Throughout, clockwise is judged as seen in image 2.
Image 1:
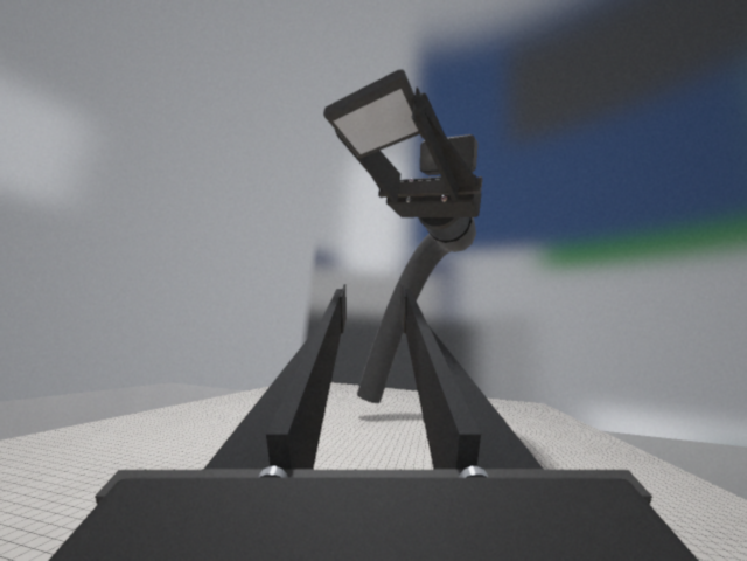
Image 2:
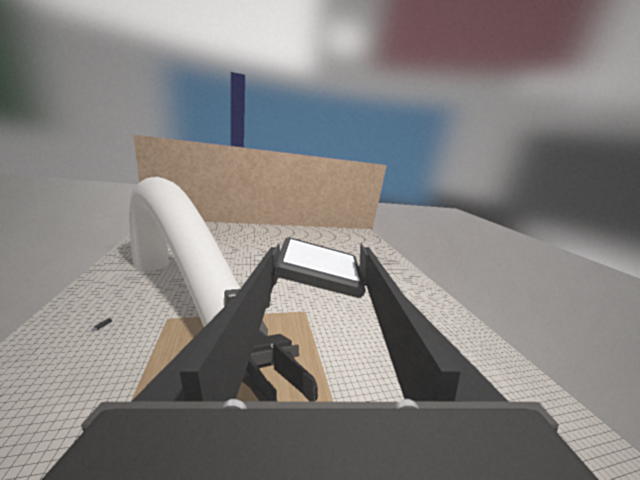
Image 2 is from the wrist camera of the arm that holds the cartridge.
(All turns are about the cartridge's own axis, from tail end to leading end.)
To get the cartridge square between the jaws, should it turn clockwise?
no

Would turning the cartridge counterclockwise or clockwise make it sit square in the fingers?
counterclockwise
